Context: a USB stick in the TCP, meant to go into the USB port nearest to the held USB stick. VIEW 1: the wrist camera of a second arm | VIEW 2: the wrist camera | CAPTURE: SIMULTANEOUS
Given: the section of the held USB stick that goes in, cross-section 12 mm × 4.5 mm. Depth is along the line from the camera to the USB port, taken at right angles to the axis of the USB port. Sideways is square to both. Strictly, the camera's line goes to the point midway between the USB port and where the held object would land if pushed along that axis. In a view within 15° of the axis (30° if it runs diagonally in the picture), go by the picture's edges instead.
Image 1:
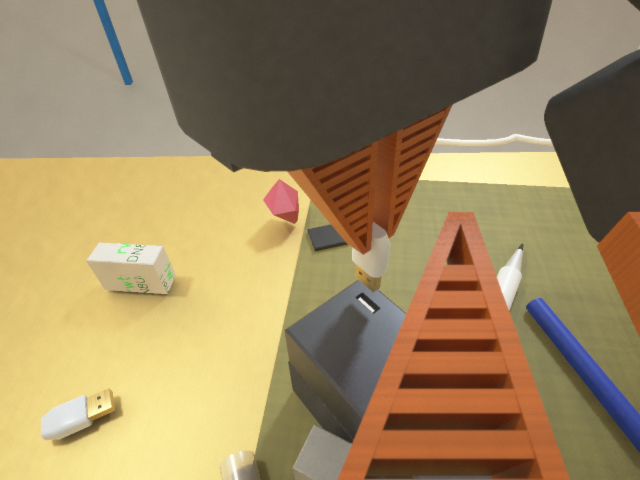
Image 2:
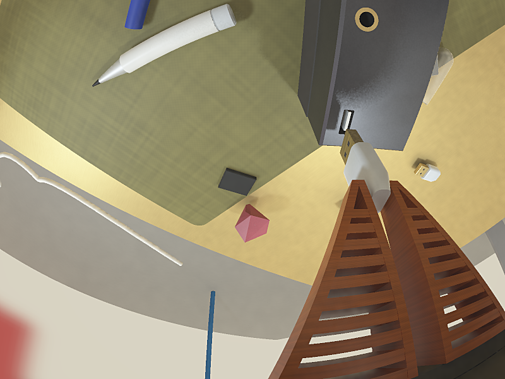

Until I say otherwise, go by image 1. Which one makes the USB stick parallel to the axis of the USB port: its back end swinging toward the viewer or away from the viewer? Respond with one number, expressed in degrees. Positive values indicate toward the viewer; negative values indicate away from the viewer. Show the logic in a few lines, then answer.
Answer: Leading end at (367, 282)
30 mm back along its center line: (371, 234)
If it were straight, that would be at (371, 234)
The difference has a component of 0.0 px toward the viewer
At about 1.73 px/mm, that's 0.0 / 1.73 = 0.0 mm
Its back end leans asin(0.0 / 30) = 0° that way
Answer: 0
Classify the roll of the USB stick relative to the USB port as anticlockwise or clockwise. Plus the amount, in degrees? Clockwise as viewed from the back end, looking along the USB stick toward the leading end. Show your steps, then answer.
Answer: Across its leading end, its midline runs from (358, 274) to (376, 290)
Matched to the USB port, that would run from (358, 274) to (376, 290)
So it's rolled about 0°
Answer: 0°
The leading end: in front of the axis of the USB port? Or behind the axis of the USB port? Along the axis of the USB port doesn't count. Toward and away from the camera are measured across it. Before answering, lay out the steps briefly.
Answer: Image 1: leading end at (367, 282), USB port at (367, 302)
Image 2: leading end at (347, 141), USB port at (346, 122)
Let g be the gap along the axis, d the offset away from image 1's camera, and s the offset to the right in image 1
s ≈ -1.1 mm
In image 1 it looks 9.0 mm out along the axis: 0.6 g + 0.8 d = 9.0
In image 2 it looks -3.7 mm across the axis (right is positive): -1.0 d = -3.7
Solving: g = 10.1 mm, d = 3.7 mm
Answer: Behind
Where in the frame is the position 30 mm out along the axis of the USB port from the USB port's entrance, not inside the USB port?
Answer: (372, 258)
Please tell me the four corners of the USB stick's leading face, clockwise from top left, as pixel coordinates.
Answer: (354, 277), (361, 272), (380, 287), (373, 293)
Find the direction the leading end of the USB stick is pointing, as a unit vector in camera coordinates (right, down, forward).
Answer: [0.02, 0.71, 0.70]
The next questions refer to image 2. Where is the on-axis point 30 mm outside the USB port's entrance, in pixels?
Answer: (372, 166)
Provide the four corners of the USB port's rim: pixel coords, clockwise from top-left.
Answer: (344, 109), (354, 110), (348, 134), (338, 133)
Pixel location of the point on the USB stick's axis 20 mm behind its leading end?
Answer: (364, 174)
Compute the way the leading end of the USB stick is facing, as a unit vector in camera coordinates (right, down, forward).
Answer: [0.00, -0.73, 0.68]
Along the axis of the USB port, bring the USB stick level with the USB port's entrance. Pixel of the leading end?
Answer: (340, 128)
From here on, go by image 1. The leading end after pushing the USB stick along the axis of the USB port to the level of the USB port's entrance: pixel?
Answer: (366, 296)
